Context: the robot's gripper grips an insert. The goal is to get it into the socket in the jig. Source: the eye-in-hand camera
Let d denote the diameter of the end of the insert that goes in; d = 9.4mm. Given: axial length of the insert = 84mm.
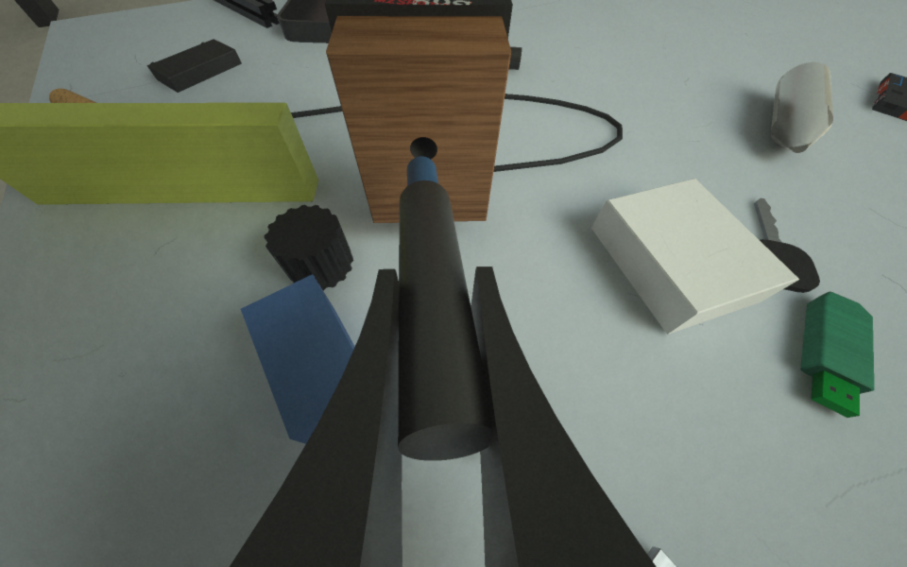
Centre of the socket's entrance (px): x=423, y=149
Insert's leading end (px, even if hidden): x=421, y=170
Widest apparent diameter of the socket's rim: 28 px
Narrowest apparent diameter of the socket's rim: 24 px
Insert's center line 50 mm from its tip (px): x=432, y=279
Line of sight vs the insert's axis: 26.2 deg
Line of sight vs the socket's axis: 36.3 deg
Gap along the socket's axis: 14 mm
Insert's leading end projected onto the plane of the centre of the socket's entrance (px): x=421, y=142
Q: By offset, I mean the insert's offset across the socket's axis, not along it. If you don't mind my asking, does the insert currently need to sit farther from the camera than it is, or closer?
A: farther
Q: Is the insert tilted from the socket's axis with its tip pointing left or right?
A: Left
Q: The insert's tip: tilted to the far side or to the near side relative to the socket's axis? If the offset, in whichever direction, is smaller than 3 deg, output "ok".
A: Far side
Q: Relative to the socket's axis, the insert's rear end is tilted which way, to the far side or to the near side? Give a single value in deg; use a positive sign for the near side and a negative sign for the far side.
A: +13.5
